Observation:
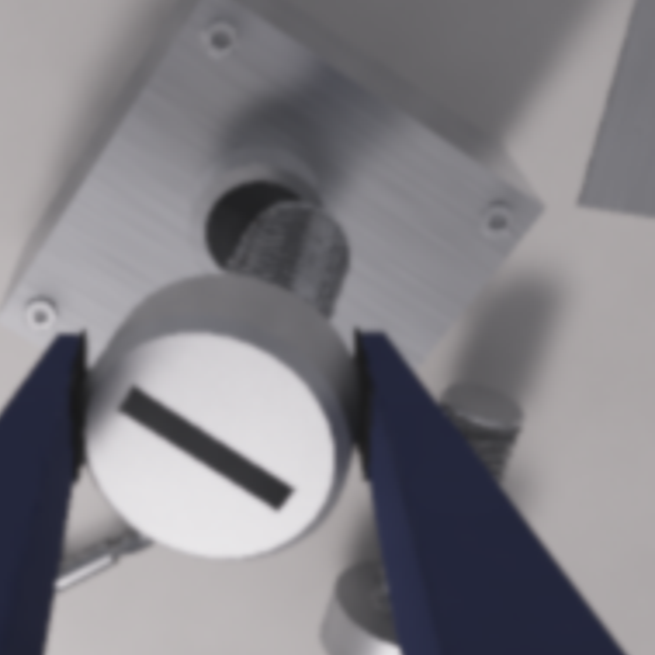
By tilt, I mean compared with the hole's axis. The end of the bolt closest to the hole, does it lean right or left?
It leans right.

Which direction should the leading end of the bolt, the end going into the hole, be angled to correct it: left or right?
left

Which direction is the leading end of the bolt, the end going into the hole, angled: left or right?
right

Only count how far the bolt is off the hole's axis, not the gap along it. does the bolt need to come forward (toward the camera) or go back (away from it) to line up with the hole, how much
forward, 0.9 mm

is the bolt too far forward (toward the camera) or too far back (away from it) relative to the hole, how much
too far back, 0.9 mm

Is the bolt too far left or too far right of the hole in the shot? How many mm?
Right, 5.4 mm

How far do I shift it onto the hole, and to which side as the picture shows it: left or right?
5.4 mm to the left

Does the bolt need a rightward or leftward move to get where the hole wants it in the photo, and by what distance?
Leftward, 5.4 mm
